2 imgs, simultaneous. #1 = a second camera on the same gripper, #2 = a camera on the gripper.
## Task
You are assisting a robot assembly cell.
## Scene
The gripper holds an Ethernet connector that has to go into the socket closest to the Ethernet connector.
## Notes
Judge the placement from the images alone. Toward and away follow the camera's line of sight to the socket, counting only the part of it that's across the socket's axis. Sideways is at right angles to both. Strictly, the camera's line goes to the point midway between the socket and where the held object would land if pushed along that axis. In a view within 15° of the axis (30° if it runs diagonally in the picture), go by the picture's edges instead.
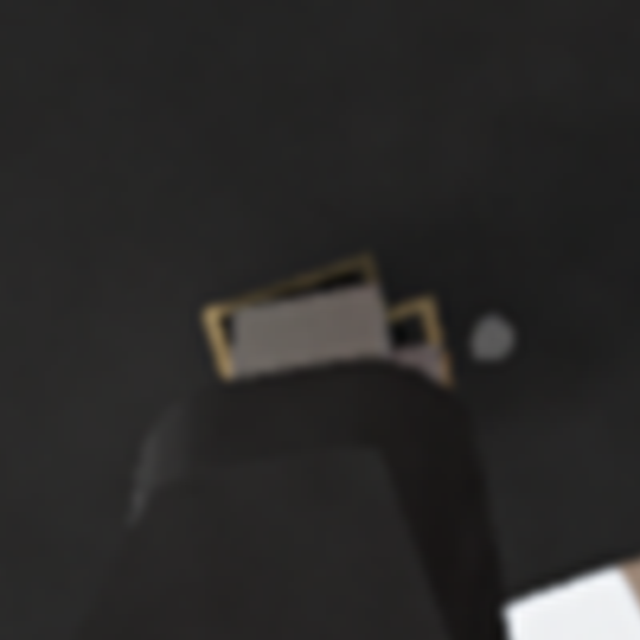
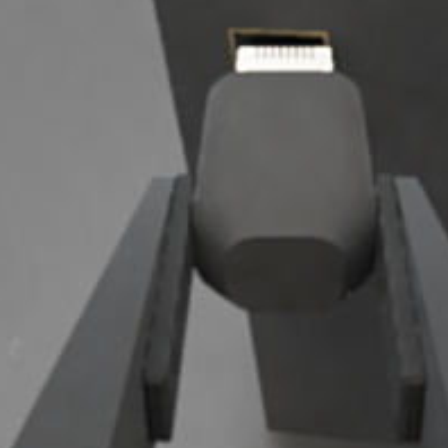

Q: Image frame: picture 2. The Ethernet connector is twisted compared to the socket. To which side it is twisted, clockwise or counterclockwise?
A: Clockwise
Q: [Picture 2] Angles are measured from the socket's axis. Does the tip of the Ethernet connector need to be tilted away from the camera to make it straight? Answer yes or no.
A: no
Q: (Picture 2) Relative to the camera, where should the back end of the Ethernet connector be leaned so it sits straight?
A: Away from the camera
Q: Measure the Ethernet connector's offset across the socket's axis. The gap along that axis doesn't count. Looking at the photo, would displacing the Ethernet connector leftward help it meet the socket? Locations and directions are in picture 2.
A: Yes
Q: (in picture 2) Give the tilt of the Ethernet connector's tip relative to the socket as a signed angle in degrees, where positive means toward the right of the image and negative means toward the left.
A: -6.7°
